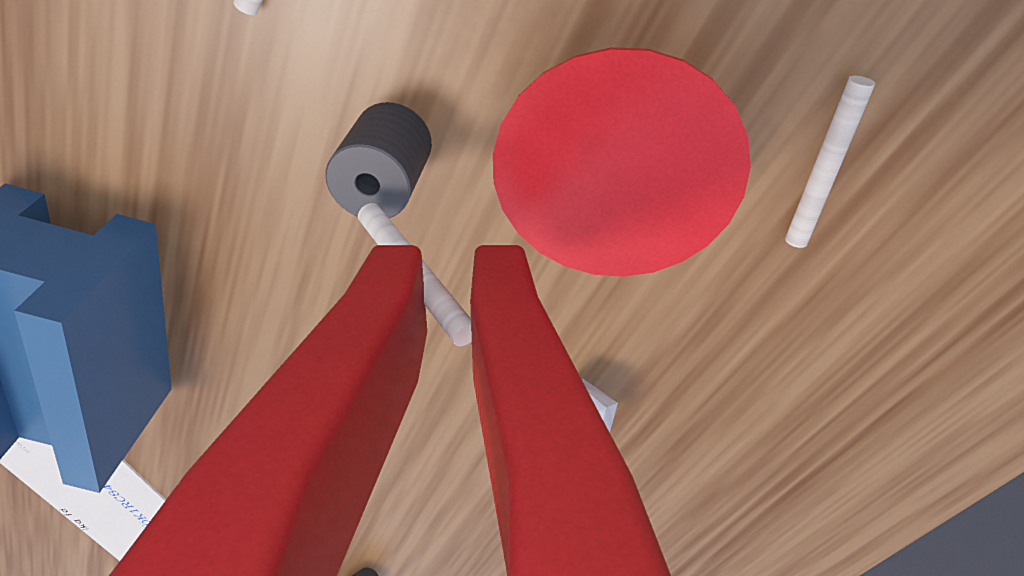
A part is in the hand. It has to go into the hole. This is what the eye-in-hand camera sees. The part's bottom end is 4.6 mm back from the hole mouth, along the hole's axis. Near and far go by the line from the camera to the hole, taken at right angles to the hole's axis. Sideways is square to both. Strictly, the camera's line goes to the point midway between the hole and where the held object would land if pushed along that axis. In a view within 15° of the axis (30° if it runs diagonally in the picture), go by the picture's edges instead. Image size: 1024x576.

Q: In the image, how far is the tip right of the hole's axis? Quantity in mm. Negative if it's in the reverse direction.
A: +3

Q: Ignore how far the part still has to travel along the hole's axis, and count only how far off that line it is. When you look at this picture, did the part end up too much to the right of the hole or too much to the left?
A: right

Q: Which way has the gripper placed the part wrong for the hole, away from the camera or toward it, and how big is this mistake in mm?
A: Away from the camera, 3 mm.

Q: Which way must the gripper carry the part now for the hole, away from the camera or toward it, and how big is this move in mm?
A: Toward the camera, 3 mm.

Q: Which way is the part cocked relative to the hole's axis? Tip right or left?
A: left

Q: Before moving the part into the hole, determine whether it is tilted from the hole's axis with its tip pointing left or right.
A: left
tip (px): [369, 213]
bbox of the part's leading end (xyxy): [358, 203, 380, 223]
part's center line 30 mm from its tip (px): [439, 301]
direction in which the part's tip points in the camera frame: [-0.55, -0.60, 0.57]
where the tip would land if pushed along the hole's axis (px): [375, 202]
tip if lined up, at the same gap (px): [361, 195]
